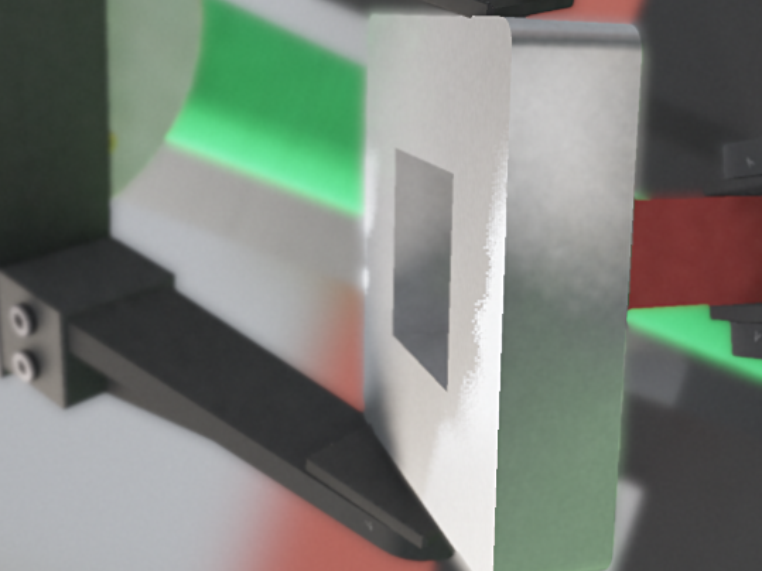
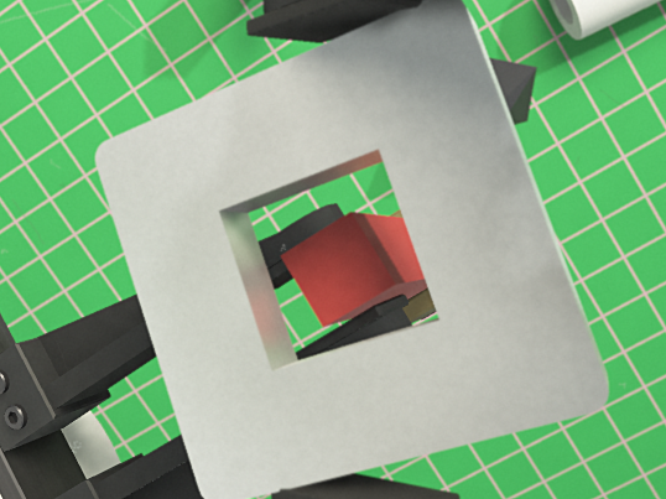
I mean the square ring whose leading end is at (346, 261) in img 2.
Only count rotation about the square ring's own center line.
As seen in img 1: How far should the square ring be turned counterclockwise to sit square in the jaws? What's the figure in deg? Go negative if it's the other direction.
-16.1
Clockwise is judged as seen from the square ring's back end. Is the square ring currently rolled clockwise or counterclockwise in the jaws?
counterclockwise
